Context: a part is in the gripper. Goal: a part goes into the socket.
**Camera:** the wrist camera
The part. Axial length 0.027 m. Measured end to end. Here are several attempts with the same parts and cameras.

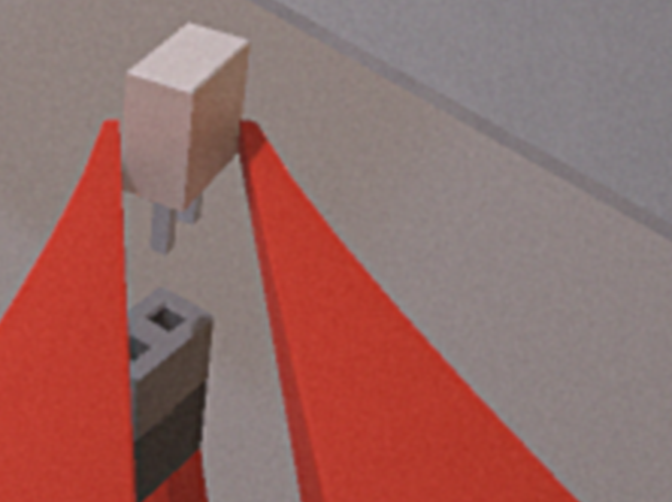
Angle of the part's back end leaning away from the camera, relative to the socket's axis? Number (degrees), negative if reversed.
0
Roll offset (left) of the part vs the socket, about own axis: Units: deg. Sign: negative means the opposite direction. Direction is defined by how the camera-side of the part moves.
-10
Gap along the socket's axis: 16.3 mm

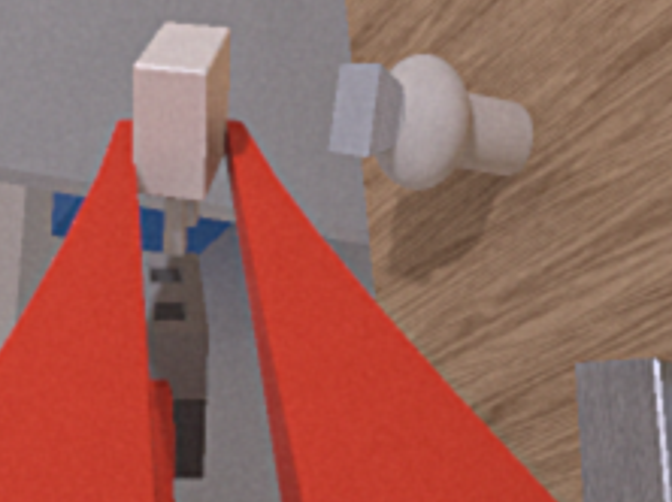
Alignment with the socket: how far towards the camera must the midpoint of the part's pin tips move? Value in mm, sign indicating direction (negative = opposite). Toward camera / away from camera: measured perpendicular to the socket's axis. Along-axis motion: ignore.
-0.8
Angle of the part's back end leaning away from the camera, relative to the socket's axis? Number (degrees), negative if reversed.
+5
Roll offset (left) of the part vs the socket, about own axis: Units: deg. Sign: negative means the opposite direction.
+16
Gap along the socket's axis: 9.1 mm

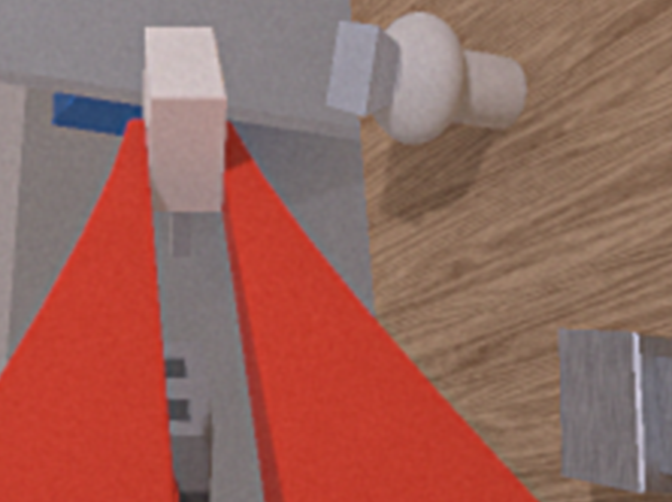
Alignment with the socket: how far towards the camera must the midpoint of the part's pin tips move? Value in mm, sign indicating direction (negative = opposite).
0.0
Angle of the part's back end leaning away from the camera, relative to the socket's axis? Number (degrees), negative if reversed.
0
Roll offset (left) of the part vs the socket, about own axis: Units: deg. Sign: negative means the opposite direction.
0
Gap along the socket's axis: 27.3 mm
